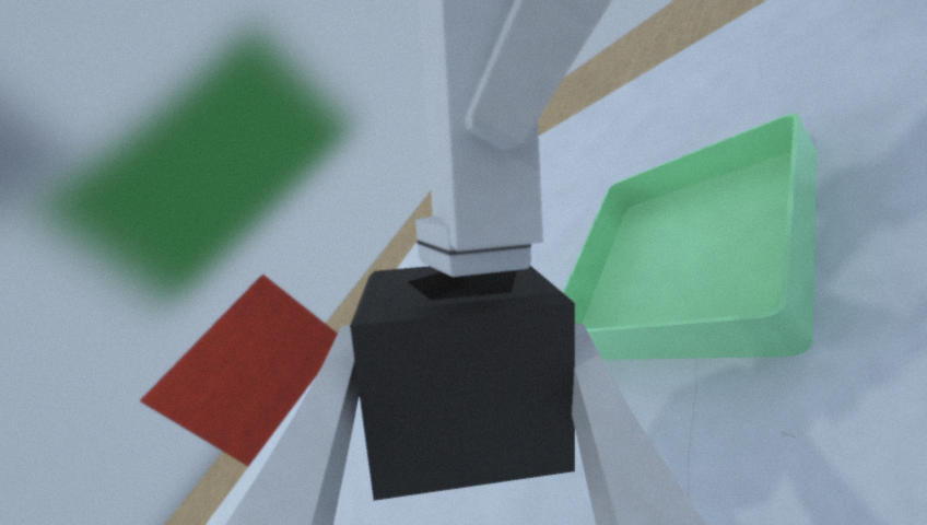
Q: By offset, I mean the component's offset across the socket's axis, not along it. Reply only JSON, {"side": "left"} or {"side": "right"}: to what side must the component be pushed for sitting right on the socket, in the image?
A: {"side": "left"}

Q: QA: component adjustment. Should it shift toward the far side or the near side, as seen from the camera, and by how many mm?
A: Far side, 15.1 mm

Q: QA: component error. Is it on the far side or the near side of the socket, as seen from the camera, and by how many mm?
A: Near side, 15.1 mm
